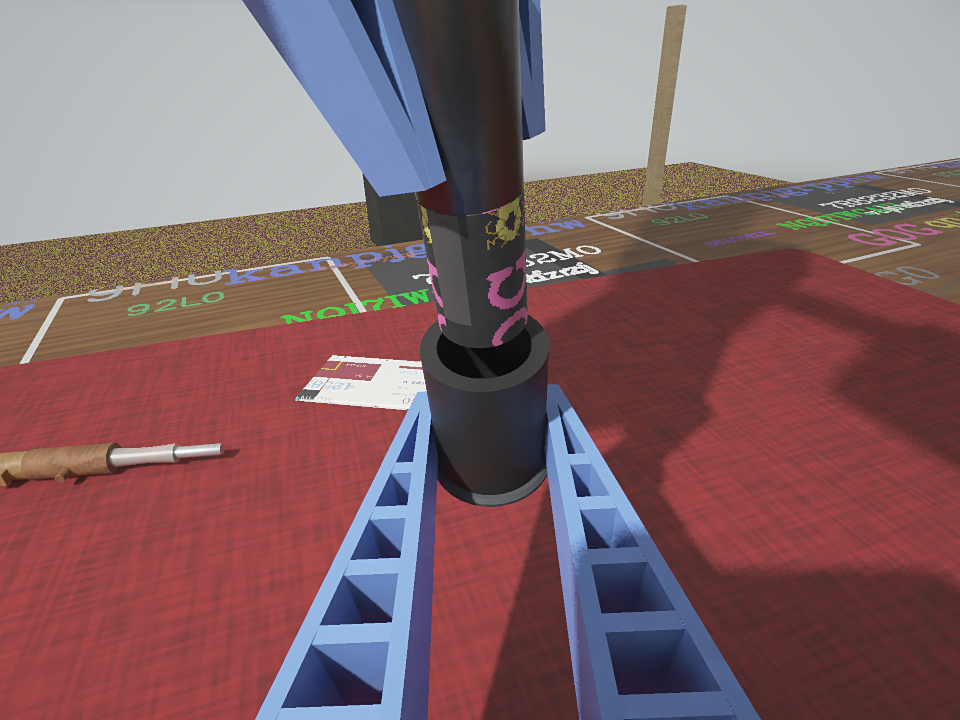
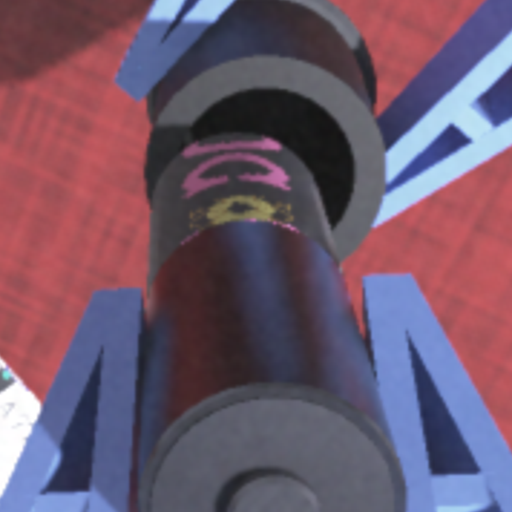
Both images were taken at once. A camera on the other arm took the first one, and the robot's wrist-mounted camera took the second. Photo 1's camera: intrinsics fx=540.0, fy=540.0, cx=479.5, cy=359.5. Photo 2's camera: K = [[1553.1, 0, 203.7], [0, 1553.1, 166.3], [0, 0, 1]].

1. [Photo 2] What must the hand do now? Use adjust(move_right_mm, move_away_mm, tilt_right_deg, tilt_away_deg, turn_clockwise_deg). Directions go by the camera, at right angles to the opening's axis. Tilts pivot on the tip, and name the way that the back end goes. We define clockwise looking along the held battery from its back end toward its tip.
adjust(2.6, -2.7, -2, 0, 0)
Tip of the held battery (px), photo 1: (483, 318)
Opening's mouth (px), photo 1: (484, 344)
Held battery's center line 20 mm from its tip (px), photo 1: (471, 207)
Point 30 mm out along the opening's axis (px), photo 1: (471, 159)
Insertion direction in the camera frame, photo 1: [0.06, 0.72, 0.69]
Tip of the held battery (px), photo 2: (235, 214)
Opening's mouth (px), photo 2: (265, 174)
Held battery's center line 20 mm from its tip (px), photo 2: (246, 301)
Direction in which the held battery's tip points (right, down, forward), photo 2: [-0.02, -0.28, 0.96]
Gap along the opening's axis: 2.2 mm
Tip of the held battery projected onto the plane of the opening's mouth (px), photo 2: (235, 205)
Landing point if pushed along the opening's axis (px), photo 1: (483, 329)
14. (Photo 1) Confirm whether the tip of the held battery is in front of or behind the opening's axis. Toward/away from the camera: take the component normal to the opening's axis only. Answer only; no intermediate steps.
Behind
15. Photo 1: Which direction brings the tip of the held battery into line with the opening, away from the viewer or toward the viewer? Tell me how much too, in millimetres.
3.7 mm toward
